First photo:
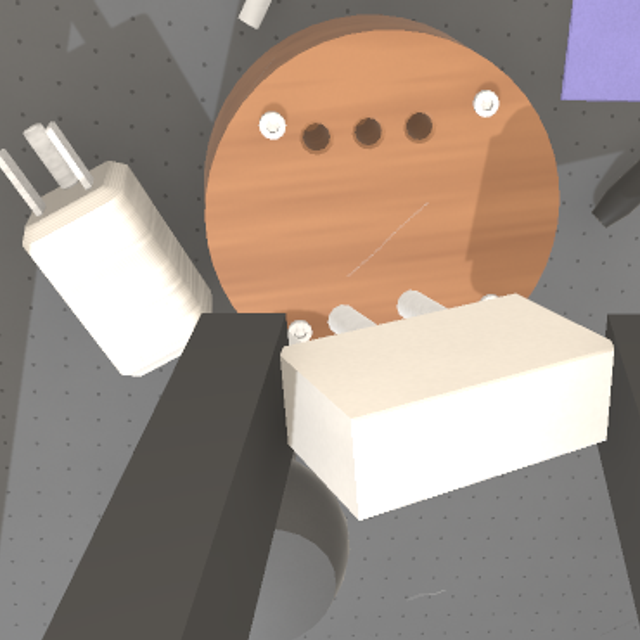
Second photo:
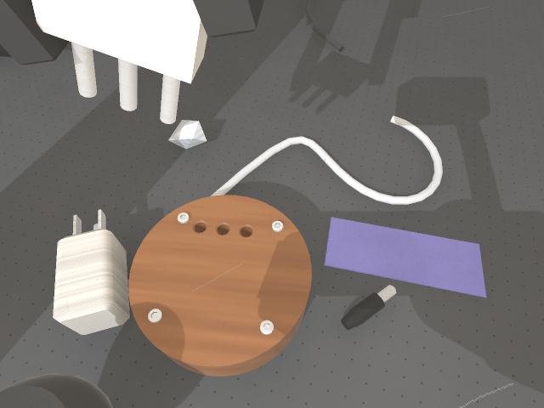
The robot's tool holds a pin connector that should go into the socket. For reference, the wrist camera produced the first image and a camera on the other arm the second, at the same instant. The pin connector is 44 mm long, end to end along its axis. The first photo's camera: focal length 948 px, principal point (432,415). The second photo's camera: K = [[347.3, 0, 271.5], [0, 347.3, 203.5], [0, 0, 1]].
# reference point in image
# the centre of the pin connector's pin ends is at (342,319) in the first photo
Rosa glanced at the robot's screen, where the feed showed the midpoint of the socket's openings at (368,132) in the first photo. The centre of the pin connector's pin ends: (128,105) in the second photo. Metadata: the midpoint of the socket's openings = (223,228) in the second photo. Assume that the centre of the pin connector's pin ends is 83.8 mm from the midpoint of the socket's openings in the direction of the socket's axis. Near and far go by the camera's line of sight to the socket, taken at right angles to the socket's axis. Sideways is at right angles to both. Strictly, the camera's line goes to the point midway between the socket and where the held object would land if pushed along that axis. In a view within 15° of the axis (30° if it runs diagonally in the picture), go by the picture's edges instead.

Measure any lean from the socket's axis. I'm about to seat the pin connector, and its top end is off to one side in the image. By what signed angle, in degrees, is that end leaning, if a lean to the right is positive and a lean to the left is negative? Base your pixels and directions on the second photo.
17°
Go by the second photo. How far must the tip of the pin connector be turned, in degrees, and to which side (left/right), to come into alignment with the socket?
17 degrees, right
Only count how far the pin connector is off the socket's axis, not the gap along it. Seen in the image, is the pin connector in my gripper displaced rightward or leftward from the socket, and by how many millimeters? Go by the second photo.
Leftward, 20 mm
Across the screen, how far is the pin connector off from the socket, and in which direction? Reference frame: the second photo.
20 mm to the left
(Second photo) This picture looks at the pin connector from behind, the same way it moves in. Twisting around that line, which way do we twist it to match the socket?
Counterclockwise.
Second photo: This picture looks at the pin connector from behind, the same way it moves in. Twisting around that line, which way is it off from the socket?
Clockwise.
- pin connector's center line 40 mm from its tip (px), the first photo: (478,417)
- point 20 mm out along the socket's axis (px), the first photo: (383,154)
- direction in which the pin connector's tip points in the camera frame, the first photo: [-0.49, -0.38, 0.78]
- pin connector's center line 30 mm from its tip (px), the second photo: (126,8)
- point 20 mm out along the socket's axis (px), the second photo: (218,207)
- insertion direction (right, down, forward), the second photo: [0.00, 0.56, 0.83]
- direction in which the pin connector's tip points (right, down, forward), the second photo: [-0.31, 0.55, 0.78]
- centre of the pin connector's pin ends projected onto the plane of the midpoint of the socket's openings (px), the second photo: (184,238)
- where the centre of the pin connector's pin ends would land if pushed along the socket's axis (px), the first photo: (293,173)
